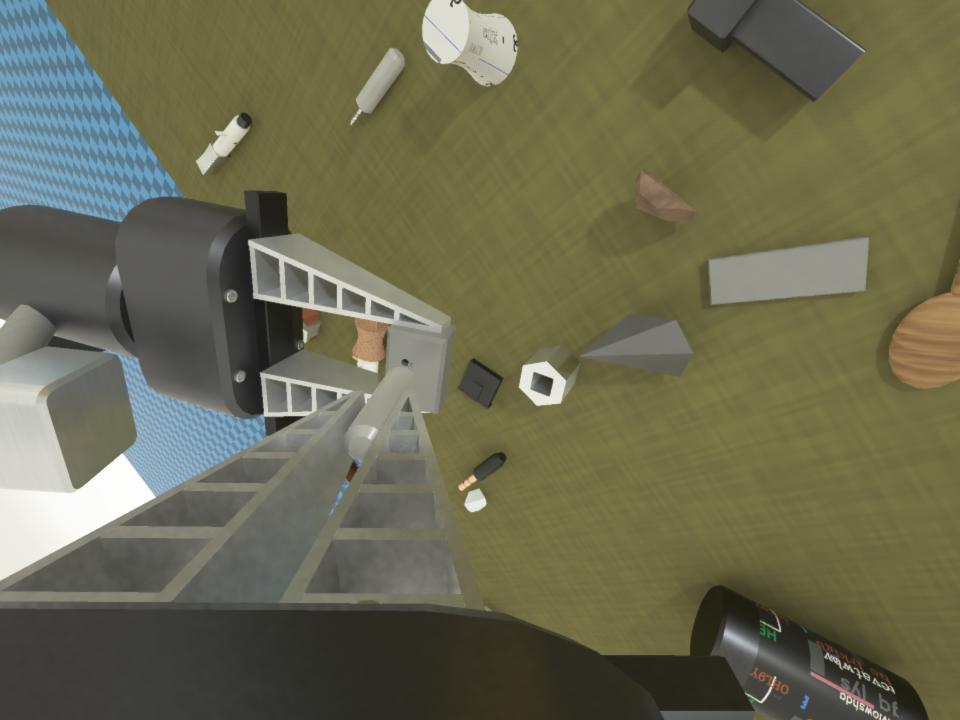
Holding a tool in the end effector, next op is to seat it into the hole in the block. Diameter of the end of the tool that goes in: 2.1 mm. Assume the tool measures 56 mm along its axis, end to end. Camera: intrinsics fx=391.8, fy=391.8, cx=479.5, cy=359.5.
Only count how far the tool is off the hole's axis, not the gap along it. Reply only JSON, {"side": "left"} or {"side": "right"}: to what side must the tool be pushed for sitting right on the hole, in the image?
{"side": "left"}
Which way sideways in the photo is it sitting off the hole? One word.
right
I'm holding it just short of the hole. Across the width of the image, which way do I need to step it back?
To the left.
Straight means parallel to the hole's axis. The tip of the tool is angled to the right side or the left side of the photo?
It is angled to the left side.
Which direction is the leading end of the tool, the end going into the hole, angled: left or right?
left
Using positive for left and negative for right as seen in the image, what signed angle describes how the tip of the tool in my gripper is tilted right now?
4.6°
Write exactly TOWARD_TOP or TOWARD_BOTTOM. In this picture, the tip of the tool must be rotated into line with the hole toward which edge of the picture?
TOWARD_TOP
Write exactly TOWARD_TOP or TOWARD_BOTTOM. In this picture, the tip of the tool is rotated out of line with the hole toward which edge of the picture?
TOWARD_BOTTOM
